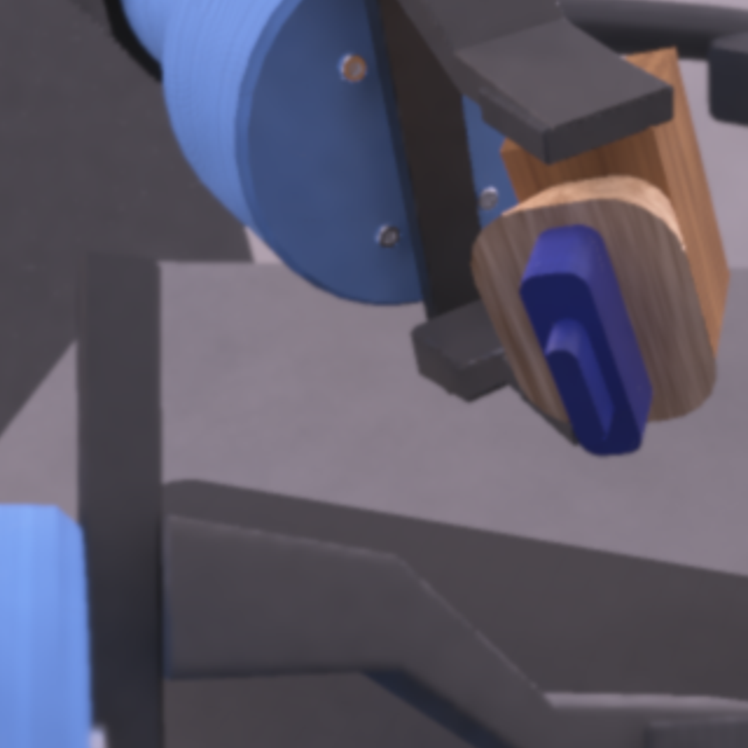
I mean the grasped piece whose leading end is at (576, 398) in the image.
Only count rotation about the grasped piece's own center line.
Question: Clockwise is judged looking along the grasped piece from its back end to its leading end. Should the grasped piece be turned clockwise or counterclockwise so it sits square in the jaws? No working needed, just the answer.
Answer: Counterclockwise

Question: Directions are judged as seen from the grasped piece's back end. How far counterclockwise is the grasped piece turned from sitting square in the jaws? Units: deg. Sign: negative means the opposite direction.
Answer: -13

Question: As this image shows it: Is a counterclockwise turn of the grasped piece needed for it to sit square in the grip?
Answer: No
